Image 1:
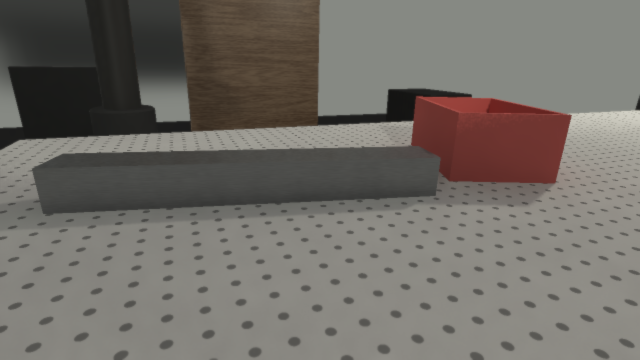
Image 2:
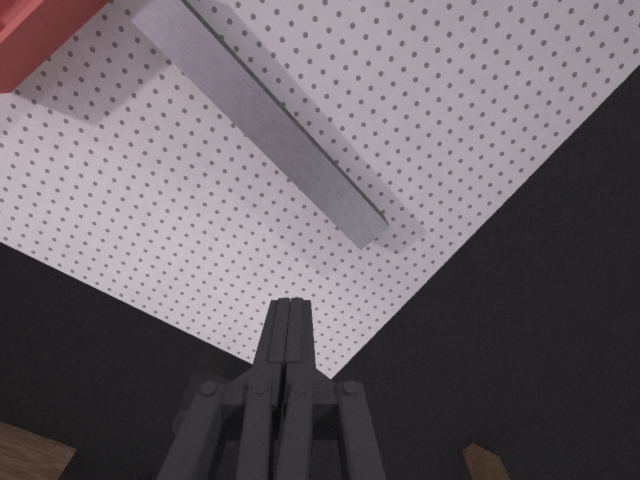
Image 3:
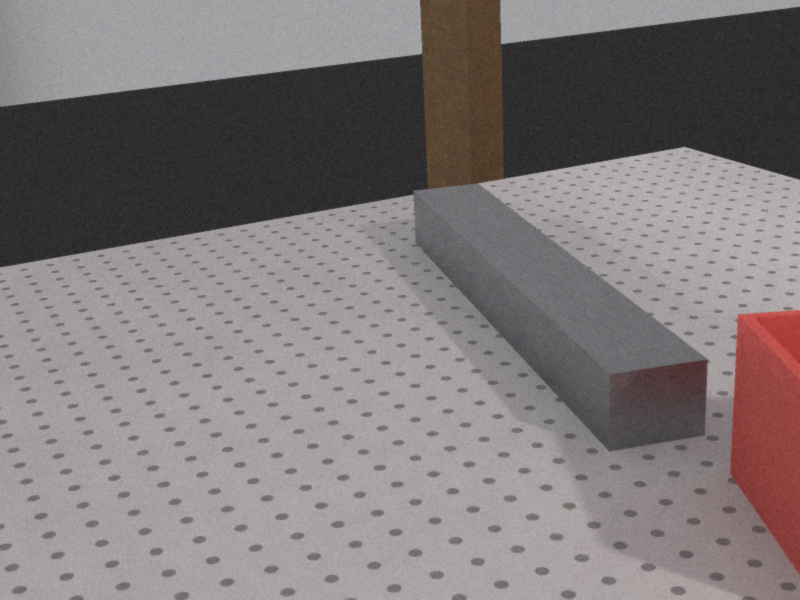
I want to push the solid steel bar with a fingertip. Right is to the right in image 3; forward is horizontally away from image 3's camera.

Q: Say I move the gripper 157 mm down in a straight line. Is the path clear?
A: Yes.
